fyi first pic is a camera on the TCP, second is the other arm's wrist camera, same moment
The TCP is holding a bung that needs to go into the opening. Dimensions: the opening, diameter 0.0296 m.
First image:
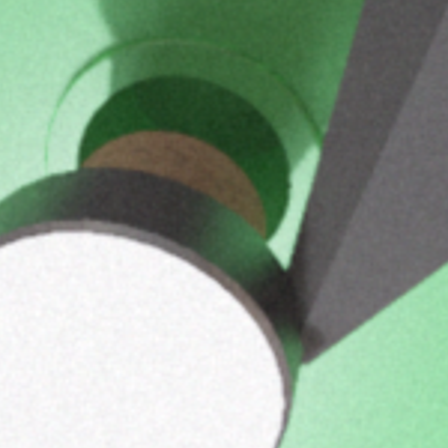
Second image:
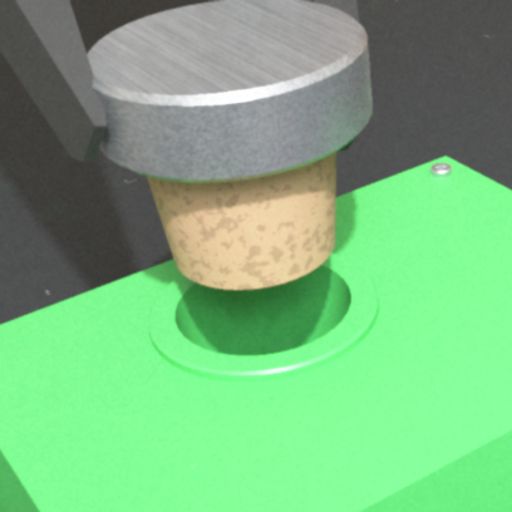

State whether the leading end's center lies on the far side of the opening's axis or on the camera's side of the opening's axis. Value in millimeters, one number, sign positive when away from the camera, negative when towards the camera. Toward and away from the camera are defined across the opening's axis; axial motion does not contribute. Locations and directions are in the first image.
0.1

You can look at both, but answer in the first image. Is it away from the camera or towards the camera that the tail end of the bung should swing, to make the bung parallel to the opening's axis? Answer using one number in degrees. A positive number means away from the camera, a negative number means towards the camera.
0
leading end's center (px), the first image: [165, 225]
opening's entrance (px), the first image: [182, 180]
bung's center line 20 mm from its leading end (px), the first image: [131, 316]
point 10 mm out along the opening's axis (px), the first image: [167, 219]
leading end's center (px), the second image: [254, 246]
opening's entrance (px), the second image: [263, 303]
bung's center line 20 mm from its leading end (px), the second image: [237, 131]
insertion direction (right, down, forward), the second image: [0.07, 0.82, 0.57]
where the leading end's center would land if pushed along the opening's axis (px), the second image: [263, 303]
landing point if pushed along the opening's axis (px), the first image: [182, 181]
